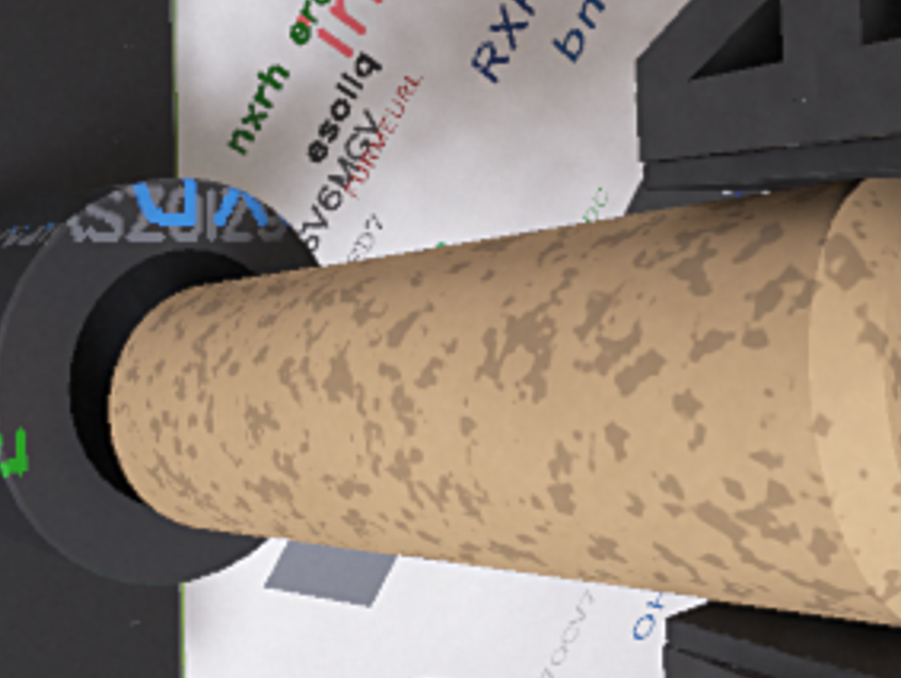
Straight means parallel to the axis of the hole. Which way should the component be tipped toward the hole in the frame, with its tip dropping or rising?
rising

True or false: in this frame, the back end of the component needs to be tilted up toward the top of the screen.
False

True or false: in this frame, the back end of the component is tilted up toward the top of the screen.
True

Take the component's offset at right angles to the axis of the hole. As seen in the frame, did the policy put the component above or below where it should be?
Below

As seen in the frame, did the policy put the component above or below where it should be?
Below

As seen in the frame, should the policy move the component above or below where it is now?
Above
